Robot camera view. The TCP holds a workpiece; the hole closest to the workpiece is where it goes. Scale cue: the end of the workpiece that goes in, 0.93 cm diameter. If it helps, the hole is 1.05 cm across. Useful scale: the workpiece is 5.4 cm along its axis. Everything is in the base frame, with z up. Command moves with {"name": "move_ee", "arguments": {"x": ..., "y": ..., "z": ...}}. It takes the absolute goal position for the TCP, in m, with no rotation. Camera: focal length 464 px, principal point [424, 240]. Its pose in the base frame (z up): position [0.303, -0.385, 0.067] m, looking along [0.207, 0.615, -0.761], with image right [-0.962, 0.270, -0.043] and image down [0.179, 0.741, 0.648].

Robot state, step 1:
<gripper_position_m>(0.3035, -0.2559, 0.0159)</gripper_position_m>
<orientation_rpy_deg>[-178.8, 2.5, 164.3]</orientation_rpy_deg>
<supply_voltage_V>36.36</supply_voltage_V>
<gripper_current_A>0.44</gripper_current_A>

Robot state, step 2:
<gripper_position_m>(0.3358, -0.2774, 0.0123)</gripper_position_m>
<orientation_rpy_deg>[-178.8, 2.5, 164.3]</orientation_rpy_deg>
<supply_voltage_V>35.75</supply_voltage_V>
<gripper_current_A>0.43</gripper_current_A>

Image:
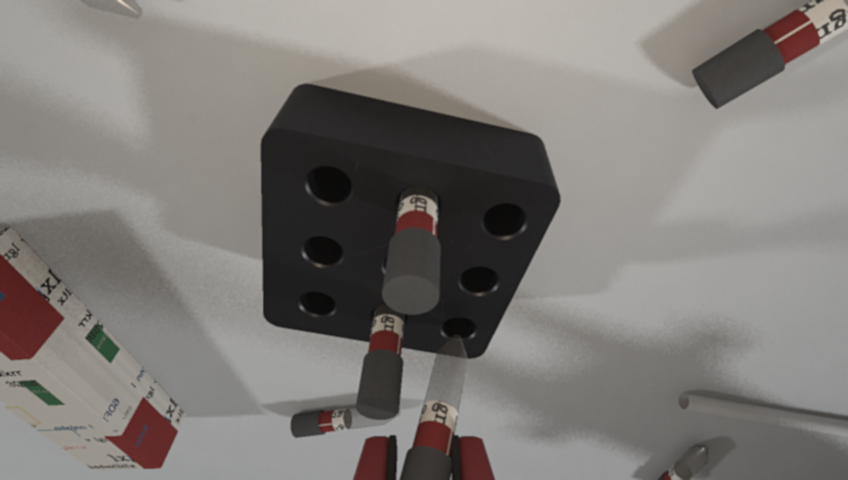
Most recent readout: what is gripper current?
0.43 A

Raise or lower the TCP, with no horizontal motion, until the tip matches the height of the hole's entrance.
{"name": "move_ee", "arguments": {"x": 0.3358, "y": -0.2774, "z": 0.0088}}
